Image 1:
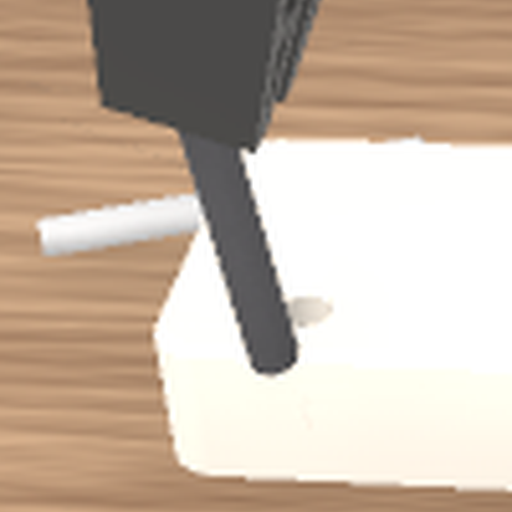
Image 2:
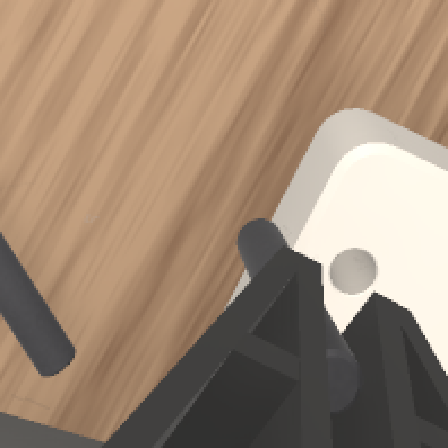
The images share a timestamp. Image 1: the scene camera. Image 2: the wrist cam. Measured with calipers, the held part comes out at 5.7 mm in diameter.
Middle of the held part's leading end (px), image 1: (276, 362)
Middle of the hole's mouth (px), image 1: (304, 309)
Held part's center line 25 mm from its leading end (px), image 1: (218, 171)
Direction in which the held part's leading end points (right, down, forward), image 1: [0.18, 0.79, 0.59]
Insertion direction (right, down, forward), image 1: [0.06, 0.79, 0.61]
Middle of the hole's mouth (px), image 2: (353, 272)
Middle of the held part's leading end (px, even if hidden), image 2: (258, 240)
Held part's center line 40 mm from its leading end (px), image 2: (316, 354)
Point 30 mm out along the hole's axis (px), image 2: (401, 388)
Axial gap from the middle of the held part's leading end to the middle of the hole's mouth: 0.0029 m
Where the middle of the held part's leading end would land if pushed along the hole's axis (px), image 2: (257, 231)
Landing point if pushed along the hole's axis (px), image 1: (279, 383)

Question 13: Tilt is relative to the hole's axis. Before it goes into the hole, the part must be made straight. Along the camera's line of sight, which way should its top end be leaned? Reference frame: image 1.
Toward the camera

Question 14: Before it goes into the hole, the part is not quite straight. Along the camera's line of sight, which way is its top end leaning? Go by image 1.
Away from the camera

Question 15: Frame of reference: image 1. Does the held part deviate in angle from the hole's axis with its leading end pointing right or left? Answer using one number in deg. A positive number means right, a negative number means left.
6.8

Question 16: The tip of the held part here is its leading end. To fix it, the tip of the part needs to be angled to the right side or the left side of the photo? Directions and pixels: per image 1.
It needs to be angled to the left side.

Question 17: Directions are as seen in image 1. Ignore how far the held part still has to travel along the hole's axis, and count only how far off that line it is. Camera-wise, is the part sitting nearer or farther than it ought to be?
nearer

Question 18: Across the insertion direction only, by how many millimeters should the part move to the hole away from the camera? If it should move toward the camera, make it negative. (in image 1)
+13.4 mm

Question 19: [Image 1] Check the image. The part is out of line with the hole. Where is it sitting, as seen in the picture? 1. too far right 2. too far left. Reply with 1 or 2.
2

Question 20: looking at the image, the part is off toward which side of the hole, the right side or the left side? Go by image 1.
the left side

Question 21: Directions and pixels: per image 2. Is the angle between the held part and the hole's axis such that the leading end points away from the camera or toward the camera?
Away

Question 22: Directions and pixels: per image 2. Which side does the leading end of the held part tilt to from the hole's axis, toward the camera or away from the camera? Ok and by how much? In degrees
Away, 5.3 degrees

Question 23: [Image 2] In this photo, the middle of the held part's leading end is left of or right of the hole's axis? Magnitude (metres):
Left, 0.0101 m

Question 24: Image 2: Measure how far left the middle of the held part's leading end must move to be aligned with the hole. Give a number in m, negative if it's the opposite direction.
-0.0101
